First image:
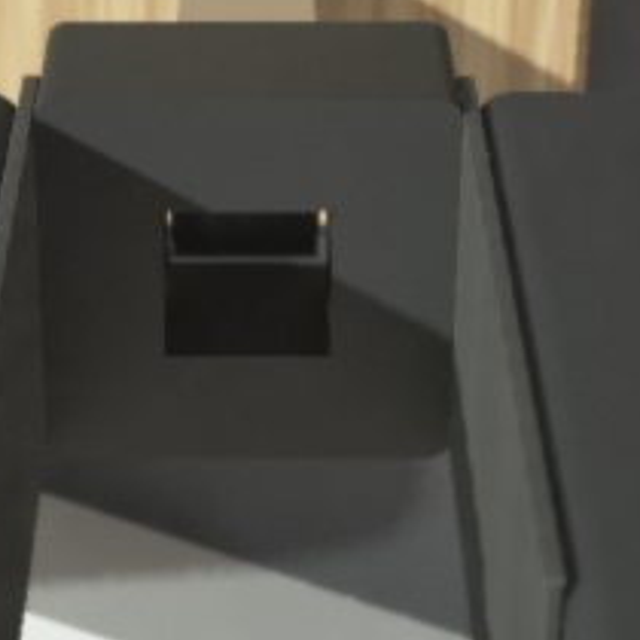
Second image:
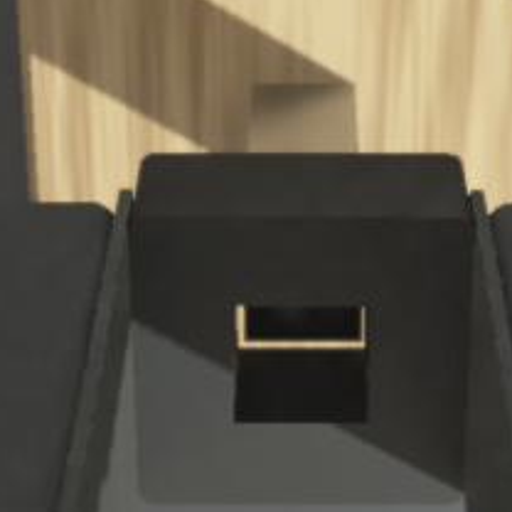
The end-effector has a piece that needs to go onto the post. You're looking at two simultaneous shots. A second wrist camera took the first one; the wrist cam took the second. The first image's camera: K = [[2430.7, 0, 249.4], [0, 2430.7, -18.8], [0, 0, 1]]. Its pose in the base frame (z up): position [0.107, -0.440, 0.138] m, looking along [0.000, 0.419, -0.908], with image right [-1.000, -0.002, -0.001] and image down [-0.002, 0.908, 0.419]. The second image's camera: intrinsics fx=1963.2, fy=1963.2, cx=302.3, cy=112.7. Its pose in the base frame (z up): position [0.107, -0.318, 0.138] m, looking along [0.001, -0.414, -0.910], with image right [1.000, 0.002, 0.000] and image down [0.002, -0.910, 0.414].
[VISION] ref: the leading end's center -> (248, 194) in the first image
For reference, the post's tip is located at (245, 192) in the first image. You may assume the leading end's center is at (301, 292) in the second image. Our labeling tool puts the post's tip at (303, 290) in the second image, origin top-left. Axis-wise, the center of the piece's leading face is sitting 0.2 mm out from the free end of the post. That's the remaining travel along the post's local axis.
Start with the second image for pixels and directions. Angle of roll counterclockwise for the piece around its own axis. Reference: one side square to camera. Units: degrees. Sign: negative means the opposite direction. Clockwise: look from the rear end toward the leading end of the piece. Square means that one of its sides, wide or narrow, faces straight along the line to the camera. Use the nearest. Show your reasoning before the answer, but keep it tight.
Across its leading end, its midline runs from (144, 291) to (458, 292)
Square to the camera, that would run from (144, 291) to (458, 292)
So it's rolled about 0°
So: 0
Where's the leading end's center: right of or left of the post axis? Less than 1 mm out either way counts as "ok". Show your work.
Leading end at (301, 292), post at (303, 290)
Gap along the axis ≈ 0.2 mm
Pushed straight on, it lands at (301, 290)
Its miss has a component of 2.2 px left
Scale that way ≈ 16.05 px/mm
Offset = 2.2 / 16.05 = 0.1 mm
So: ok
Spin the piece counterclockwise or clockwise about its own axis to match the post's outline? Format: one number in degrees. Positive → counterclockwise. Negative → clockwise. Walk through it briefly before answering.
Across its leading end, its midline runs from (144, 291) to (458, 292)
Matched to the post, that would run from (144, 291) to (458, 292)
So it's rolled about 0°
So: 0
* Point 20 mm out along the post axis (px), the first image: (244, 425)
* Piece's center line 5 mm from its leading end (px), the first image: (247, 246)
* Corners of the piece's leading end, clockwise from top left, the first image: (46, 18), (450, 19), (436, 359), (59, 358)
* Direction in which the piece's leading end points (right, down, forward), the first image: [0.00, -0.42, 0.91]
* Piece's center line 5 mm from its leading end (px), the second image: (301, 333)
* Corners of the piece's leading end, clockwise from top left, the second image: (139, 150), (464, 150), (452, 424), (148, 424)
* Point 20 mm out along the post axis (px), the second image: (303, 477)
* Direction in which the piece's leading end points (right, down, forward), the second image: [0.00, -0.42, 0.91]
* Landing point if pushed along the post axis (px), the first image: (248, 193)
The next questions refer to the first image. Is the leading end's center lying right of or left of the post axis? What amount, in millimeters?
Right, 0.1 mm
